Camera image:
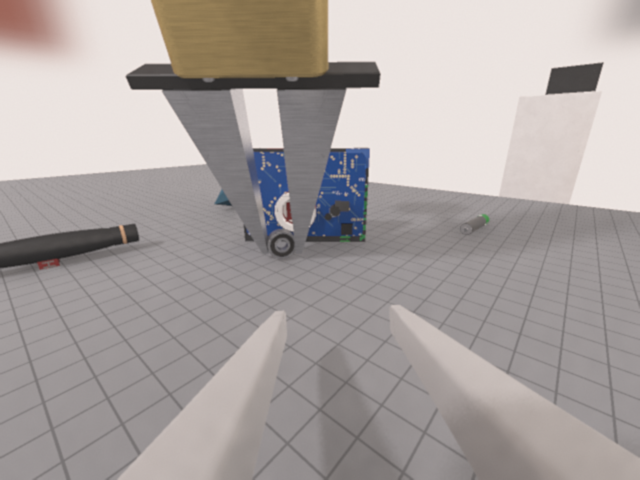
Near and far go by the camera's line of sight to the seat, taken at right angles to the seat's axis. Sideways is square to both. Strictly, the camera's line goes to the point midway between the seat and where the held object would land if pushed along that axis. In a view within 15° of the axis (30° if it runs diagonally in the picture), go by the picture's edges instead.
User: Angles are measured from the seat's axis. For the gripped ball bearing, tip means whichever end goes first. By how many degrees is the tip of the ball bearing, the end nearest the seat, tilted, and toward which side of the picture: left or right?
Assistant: 15° to the left

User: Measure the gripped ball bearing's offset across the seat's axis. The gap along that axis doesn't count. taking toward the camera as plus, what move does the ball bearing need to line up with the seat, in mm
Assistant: +17 mm

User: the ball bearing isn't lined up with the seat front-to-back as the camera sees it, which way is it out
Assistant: back, away from the camera

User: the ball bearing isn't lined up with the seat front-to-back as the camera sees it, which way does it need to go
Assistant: forward, toward the camera
